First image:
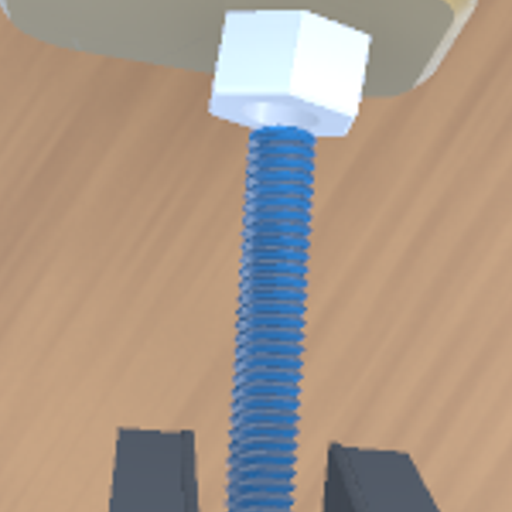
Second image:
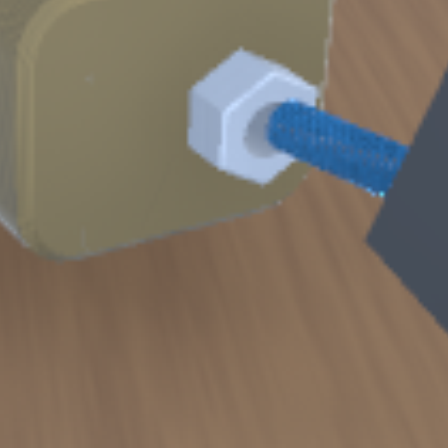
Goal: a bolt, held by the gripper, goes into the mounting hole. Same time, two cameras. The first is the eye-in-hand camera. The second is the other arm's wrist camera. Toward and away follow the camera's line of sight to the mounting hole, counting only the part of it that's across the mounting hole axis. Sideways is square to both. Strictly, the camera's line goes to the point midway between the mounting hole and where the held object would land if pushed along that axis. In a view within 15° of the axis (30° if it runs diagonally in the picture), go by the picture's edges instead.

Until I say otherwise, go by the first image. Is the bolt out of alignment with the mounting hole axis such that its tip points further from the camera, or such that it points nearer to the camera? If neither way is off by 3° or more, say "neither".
Further

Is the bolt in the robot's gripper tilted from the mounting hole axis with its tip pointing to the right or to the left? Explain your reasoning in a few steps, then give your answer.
Tip at (282, 136)
30 mm back along its center line: (260, 482)
If it were straight, that would be at (221, 480)
The difference has a component of 38.6 px to the right
At about 12.21 px/mm, that's 38.6 / 12.21 = 3.2 mm
Its rear end leans asin(3.2 / 30) = 6° that way, so its tip points to the left
Answer: Left

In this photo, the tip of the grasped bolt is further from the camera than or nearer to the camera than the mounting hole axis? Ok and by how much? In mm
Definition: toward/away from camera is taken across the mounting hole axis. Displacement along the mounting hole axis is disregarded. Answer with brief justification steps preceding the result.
The first image: tip at (282, 136), mounting hole at (280, 115)
The second image: tip at (285, 124), mounting hole at (270, 130)
Let g be the gap along the axis, d the offset away from the first image's camera, and s the offset to the right in the first image
s ≈ 0.5 mm
In the first image it looks 1.7 mm out along the axis: 0.96 g + 0.28 d = 1.7
In the second image it looks -1.5 mm across the axis (down is positive): 0.73 d - 0.68 s = -1.5
Solving: g = 2.2 mm, d = -1.6 mm
Answer: Nearer, 1.6 mm
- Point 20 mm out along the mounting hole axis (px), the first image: (240, 338)
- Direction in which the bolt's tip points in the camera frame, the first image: [0.09, -0.97, 0.23]
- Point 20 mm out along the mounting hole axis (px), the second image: (376, 205)
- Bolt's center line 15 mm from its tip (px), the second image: (378, 165)
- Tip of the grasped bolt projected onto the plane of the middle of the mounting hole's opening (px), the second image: (274, 116)
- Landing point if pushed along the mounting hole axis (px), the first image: (286, 111)
